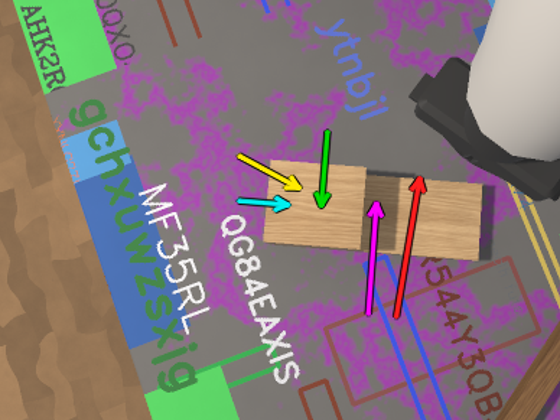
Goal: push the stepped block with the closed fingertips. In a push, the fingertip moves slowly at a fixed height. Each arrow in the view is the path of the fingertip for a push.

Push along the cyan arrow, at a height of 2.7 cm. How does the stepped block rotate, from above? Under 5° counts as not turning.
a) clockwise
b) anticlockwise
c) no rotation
c
